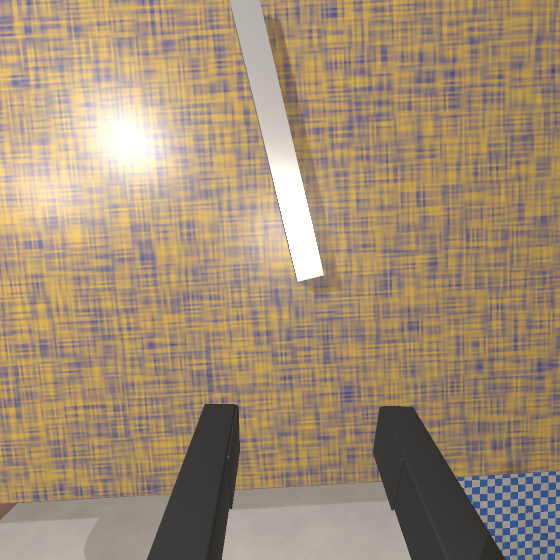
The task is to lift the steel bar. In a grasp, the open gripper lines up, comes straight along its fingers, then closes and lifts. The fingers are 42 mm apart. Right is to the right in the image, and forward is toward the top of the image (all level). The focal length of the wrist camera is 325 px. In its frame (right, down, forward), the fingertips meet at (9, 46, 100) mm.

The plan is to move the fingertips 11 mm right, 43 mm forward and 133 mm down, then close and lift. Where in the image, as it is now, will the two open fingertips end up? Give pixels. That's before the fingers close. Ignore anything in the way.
(277, 268) and (336, 269)

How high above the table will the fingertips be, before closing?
7 mm

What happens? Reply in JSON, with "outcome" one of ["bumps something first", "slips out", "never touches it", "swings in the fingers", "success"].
{"outcome": "swings in the fingers"}

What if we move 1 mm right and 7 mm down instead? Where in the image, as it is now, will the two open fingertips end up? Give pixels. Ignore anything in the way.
(245, 416) and (372, 417)
